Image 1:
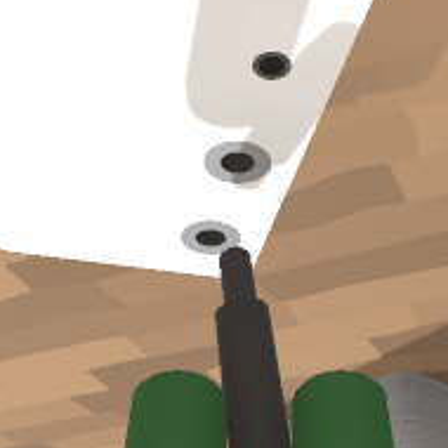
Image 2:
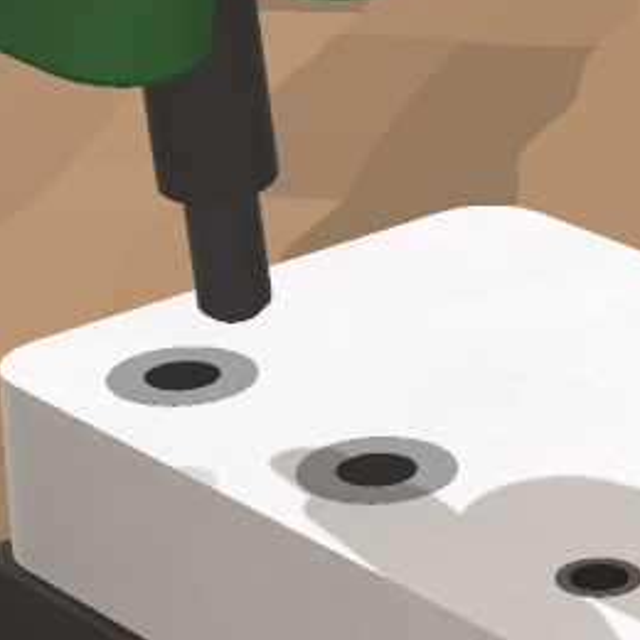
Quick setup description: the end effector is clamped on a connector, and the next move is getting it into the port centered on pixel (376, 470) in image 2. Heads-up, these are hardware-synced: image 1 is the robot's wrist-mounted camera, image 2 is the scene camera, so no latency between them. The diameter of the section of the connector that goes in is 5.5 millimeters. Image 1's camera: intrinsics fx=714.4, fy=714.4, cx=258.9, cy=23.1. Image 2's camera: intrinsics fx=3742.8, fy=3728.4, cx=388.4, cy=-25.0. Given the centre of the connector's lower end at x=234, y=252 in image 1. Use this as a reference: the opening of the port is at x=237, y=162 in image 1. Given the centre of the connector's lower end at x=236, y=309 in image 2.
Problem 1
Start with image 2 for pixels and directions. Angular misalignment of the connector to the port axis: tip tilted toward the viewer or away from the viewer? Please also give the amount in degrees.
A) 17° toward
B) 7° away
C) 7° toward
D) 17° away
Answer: B
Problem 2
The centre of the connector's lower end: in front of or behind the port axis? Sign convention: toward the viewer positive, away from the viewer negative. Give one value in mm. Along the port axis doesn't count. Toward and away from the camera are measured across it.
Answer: -8.9
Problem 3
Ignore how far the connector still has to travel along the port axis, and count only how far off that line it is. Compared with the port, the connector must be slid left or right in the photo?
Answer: Right
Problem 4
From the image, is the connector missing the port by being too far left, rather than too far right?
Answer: Yes
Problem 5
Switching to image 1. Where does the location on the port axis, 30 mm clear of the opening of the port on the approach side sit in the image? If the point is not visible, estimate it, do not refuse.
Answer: x=232, y=336
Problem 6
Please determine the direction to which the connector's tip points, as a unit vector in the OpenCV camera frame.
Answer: [-0.14, -0.63, 0.76]
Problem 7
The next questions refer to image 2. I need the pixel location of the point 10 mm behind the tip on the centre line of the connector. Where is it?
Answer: x=219, y=188
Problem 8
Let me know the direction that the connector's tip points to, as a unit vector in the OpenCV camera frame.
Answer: [0.10, 0.91, 0.41]
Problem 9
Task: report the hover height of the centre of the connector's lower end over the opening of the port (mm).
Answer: 9.3 mm
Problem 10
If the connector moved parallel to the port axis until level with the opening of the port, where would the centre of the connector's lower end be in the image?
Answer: x=243, y=427
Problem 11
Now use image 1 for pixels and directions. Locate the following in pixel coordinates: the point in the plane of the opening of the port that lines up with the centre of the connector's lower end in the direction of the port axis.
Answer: x=235, y=207
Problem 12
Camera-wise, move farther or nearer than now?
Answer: Nearer
